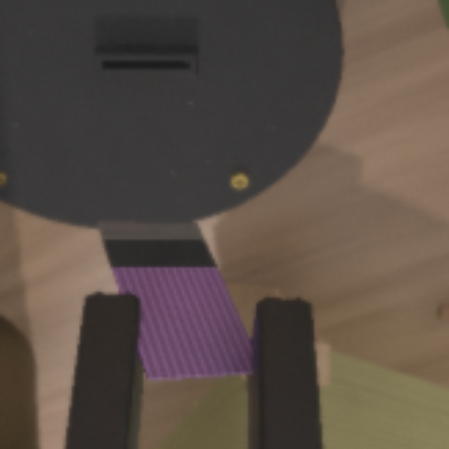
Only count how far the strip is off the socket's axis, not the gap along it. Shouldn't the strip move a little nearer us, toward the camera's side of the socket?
No

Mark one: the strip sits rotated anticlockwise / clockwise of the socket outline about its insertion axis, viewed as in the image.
clockwise

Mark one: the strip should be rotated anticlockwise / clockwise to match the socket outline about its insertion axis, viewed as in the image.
anticlockwise

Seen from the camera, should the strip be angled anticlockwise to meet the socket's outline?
Yes

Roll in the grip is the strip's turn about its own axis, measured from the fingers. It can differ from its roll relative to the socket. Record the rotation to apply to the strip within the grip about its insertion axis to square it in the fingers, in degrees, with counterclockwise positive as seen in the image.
+16.0°

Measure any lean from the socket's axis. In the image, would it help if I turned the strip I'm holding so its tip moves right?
Yes

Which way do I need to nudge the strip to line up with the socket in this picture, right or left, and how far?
Left, 3.3 mm

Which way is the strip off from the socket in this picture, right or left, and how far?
Right, 3.3 mm

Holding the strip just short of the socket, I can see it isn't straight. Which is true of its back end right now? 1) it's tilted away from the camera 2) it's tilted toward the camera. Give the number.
2
